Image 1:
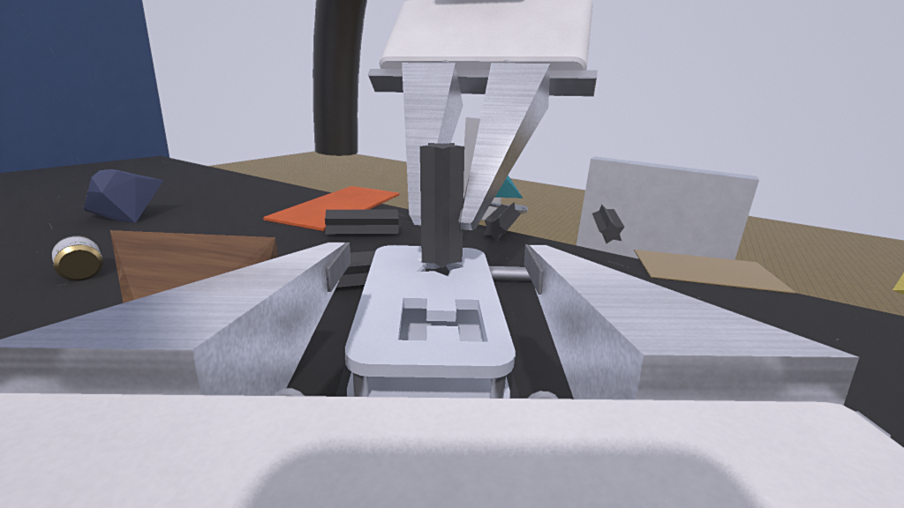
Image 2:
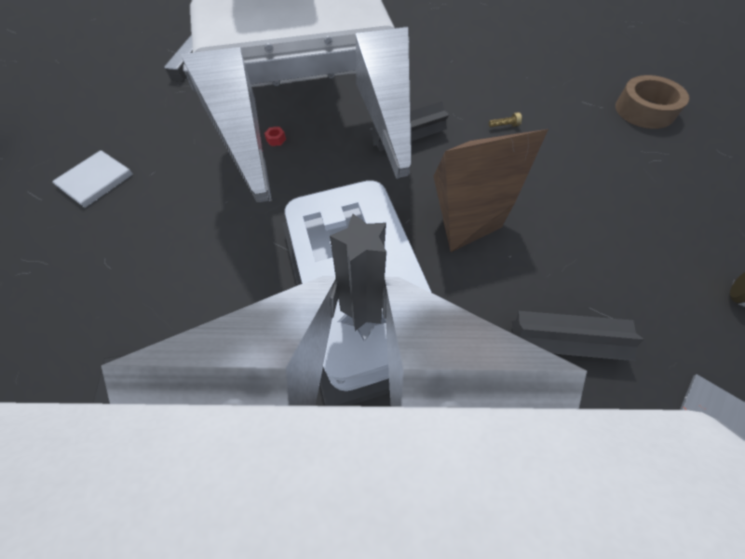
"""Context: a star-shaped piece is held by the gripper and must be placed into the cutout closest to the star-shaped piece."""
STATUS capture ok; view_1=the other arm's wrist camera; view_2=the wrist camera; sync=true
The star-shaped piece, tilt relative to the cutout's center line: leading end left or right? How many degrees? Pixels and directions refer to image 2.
left, 2 degrees

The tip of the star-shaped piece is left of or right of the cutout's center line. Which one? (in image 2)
left

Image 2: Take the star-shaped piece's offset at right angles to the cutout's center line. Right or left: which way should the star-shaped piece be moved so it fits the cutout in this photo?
right

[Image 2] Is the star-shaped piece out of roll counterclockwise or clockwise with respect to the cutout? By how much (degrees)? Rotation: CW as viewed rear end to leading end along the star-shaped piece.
clockwise, 18 degrees

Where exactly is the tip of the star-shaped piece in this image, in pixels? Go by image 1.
(441, 259)

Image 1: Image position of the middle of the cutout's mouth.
(439, 265)

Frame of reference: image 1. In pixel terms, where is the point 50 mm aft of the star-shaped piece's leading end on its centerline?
(442, 158)

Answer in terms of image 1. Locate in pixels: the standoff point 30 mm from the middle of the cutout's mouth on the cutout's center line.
(442, 207)

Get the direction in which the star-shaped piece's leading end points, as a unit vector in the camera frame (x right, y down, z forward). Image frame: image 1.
[-0.01, 0.93, 0.36]

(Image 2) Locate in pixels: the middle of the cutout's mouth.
(365, 313)

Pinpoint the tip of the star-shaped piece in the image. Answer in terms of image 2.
(362, 311)

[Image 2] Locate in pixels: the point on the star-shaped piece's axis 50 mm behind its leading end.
(361, 246)

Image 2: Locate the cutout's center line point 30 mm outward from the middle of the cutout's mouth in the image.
(361, 281)

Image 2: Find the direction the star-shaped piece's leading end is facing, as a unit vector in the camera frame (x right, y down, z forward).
[-0.01, 0.52, 0.85]

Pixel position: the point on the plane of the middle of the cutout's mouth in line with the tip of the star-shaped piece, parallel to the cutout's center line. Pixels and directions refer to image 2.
(363, 314)

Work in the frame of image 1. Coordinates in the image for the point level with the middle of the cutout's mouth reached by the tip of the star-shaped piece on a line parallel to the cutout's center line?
(441, 265)

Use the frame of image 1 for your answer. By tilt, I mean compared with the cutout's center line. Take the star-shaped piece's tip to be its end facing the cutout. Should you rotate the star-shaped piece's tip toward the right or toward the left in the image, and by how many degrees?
Toward the left, 2°

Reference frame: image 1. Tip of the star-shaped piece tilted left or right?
Right
